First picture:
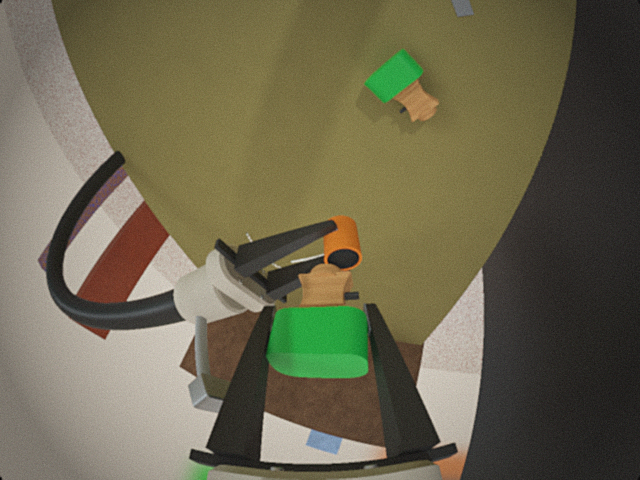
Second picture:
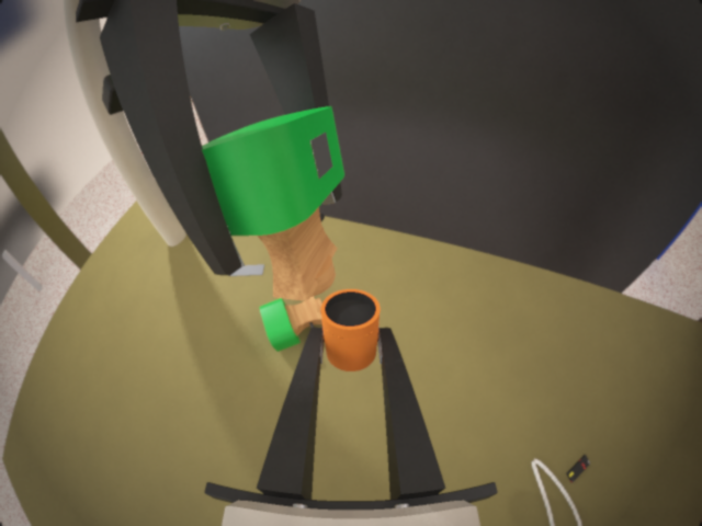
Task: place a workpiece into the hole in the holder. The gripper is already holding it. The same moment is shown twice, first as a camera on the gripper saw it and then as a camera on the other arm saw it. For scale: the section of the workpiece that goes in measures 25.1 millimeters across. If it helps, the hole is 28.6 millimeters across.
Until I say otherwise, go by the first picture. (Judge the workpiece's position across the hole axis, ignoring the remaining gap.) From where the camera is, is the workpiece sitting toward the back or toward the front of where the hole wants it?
front
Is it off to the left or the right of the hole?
left
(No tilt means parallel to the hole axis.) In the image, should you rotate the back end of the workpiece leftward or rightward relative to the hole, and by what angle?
Rightward, 6°
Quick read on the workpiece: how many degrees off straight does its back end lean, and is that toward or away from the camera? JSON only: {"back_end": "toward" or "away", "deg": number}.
{"back_end": "toward", "deg": 7}
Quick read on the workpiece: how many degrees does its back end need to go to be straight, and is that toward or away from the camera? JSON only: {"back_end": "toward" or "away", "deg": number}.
{"back_end": "away", "deg": 7}
